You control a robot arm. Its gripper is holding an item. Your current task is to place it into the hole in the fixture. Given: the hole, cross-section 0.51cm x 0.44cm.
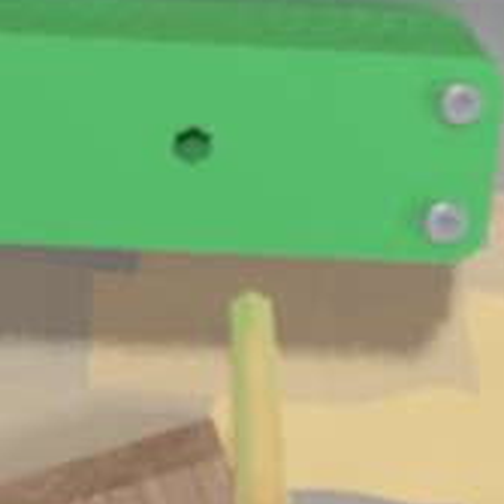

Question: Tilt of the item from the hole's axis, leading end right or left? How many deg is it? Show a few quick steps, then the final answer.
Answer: Leading end at (251, 310)
30 mm back along its center line: (259, 450)
If it were straight, that would be at (301, 462)
The difference has a component of 36.3 px left
At about 11.16 px/mm, that's 36.3 / 11.16 = 3.3 mm
Its rear end leans asin(3.3 / 30) = 6° that way, so its leading end points right
=> Right, 6°
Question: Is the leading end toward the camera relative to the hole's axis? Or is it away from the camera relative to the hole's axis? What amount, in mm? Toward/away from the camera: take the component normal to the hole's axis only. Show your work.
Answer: Leading end at (251, 310), hole at (192, 145)
Gap along the axis ≈ 35.0 mm
Pushed straight in, it lands at (207, 175)
Its miss has a component of 33.0 px away from the camera
Scale that way ≈ 7.87 px/mm
Offset = 33.0 / 7.87 = 4.2 mm
=> Away, 4.2 mm
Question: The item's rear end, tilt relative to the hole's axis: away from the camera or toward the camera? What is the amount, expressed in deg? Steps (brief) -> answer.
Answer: If it were straight, the item would be seen about 28° from end-on
It's seen about 24° from end-on
Its rear end leans 28 - 24 = 4° toward the camera, so its leading end points away from the camera
=> Toward, 4°
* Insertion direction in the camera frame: [-0.06, -0.29, 0.96]
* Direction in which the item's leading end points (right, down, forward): [0.07, -0.25, 0.97]
